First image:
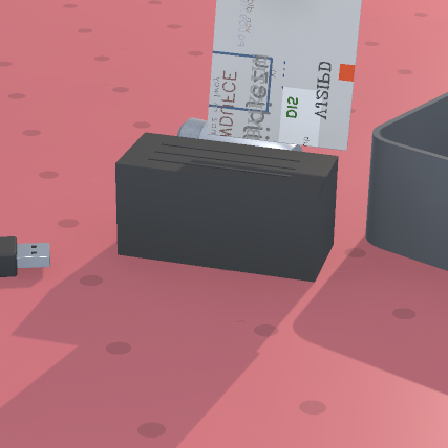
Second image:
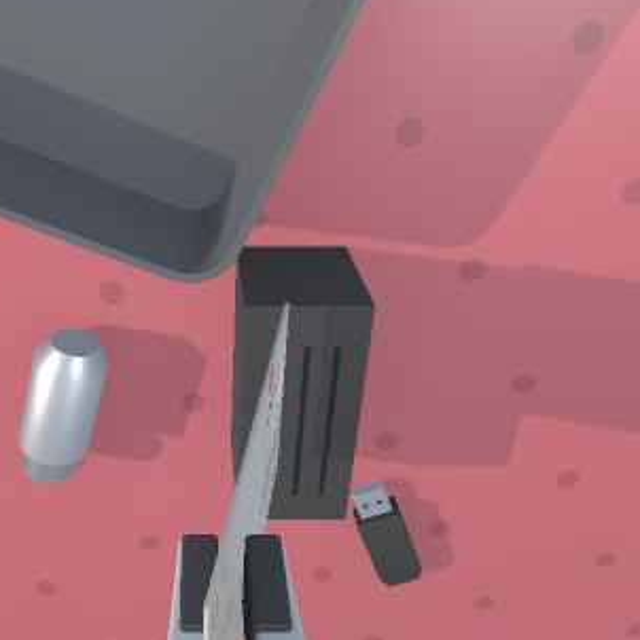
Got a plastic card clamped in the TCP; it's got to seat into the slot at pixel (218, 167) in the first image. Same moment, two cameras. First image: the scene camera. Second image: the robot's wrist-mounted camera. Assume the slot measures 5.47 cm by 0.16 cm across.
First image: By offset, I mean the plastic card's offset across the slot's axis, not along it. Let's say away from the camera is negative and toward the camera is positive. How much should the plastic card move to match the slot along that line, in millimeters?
+10 mm

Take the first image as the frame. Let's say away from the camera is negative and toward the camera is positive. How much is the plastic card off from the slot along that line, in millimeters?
-10 mm

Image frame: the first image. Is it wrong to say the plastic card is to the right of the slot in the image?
No

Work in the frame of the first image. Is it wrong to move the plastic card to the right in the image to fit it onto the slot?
Yes

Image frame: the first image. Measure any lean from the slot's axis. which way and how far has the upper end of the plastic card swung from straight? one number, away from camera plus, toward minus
+14°

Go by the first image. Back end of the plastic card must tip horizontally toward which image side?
Left

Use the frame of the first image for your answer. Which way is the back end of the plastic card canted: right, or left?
It's canted right.
